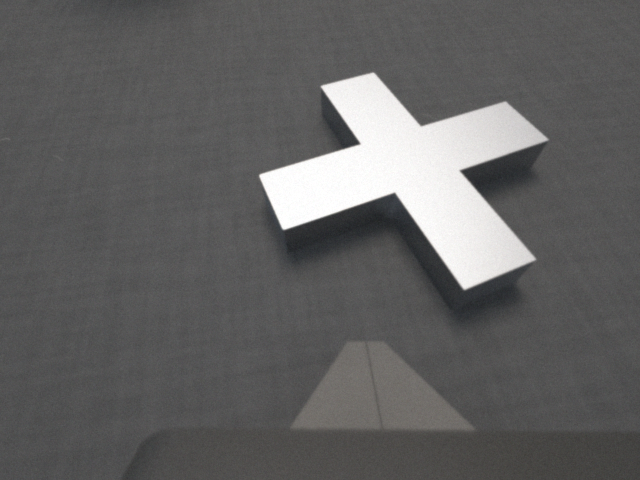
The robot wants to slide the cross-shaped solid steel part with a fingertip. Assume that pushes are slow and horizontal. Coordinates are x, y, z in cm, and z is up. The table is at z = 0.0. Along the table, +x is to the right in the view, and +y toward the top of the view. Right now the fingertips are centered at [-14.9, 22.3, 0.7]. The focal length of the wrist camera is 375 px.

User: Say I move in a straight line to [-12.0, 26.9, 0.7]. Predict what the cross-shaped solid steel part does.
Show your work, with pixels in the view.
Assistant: The push goes from [364, 359] to [444, 214].
In the view, it goes mostly up.
The center of mass is at [405, 171].
The push's line passes right of the center of mass.
Pushing up, right of the center of mass, turns it counterclockwise.
Answer: It slides, and turns counterclockwise by about 20° (seen from above).

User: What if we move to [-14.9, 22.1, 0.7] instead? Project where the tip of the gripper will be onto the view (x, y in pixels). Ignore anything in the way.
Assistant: [365, 368]
